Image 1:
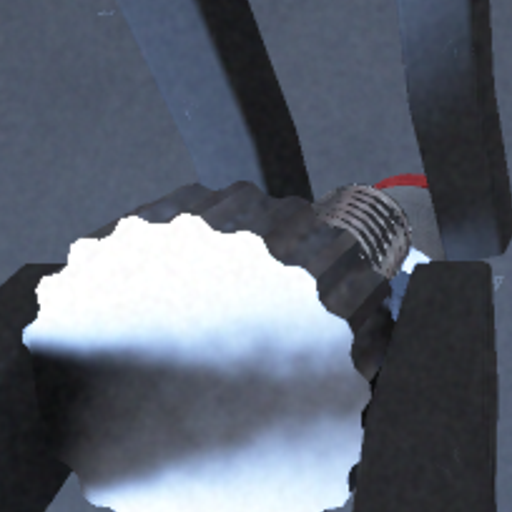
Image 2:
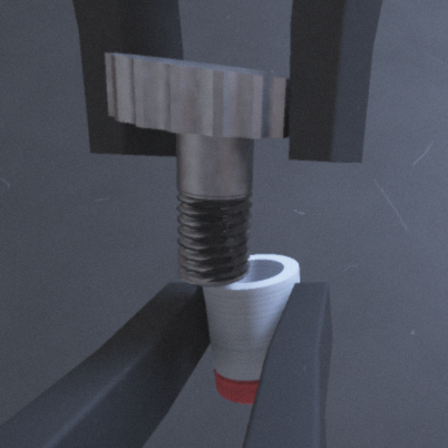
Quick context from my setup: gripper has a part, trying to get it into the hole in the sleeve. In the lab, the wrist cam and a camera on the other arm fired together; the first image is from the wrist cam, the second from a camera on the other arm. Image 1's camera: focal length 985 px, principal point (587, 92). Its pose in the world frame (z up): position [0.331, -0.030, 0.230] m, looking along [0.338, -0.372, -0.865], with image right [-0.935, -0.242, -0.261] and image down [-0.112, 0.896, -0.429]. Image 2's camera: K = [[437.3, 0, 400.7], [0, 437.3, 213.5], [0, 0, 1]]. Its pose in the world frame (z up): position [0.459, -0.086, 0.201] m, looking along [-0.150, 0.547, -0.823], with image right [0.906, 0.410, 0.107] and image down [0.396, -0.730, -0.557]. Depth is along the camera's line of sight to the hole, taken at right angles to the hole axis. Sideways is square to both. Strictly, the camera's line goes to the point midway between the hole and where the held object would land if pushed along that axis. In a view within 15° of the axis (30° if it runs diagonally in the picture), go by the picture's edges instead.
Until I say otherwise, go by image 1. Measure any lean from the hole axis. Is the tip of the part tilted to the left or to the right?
The tip is tilted to the right.

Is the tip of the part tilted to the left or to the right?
The tip is tilted to the right.

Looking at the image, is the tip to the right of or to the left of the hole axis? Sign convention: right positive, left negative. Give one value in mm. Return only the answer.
-7.8

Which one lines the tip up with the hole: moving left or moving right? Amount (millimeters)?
Right, 7.8 mm

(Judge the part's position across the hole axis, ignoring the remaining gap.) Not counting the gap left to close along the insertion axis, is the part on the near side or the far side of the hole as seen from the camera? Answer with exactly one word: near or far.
near

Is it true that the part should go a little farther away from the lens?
Yes
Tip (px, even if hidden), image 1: (362, 233)
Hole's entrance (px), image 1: (376, 312)
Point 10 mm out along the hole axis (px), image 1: (361, 342)
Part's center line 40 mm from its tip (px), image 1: (226, 361)
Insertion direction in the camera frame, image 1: [0.01, -0.22, 0.97]
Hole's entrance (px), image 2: (252, 270)
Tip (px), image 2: (214, 272)
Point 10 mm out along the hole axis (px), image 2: (248, 235)
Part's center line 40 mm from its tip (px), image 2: (216, 100)
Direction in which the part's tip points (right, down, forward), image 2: [-0.14, 0.95, 0.29]
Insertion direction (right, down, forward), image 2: [0.00, 0.97, 0.26]
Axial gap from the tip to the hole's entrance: 5.6 mm
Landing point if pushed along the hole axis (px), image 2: (217, 294)
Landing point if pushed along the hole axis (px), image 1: (371, 219)
